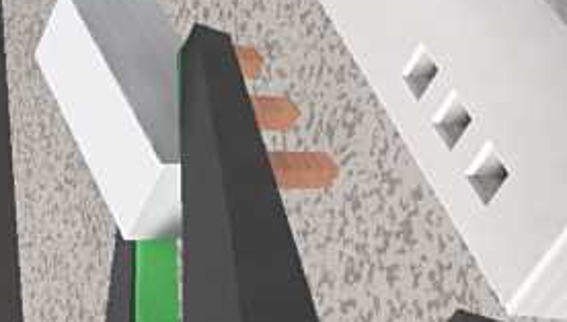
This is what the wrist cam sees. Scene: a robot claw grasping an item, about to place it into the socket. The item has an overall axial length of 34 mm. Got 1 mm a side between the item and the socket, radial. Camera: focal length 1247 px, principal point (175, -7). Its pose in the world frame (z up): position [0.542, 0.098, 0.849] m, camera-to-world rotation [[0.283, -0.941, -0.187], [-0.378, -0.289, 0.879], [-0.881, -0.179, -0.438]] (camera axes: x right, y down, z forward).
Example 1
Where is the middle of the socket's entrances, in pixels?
(451, 120)

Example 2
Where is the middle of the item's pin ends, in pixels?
(290, 114)

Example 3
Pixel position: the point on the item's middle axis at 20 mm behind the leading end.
(176, 108)

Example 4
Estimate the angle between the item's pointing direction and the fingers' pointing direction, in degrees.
66

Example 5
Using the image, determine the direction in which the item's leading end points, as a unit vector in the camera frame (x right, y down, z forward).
[0.84, 0.09, 0.54]

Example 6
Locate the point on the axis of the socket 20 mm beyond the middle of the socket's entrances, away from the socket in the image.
(346, 102)

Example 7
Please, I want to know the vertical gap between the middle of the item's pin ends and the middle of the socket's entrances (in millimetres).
27.5

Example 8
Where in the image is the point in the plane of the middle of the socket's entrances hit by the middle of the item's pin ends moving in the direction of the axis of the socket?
(437, 138)

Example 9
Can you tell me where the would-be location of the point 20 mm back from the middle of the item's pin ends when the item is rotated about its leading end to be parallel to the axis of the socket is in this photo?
(170, 95)

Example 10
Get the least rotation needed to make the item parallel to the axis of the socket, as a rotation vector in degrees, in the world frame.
[-7, 3, 0]

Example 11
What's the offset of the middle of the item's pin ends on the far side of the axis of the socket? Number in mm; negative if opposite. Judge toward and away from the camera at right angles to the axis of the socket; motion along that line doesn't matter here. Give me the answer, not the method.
+2.9

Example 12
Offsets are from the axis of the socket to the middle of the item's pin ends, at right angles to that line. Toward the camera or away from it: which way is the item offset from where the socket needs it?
Away

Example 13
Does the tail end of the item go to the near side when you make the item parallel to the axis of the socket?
no

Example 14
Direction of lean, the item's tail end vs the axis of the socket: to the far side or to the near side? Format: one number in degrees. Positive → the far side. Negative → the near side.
-6

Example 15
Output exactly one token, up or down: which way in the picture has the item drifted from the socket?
down

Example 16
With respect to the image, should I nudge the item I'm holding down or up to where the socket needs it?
up

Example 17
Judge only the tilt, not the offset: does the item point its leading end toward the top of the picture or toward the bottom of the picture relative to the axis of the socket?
up

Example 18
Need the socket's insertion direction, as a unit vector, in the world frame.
[0.00, 0.00, -1.00]

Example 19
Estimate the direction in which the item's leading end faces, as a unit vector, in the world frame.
[0.05, 0.13, -0.99]

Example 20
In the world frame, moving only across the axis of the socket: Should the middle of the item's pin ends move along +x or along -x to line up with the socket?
+x
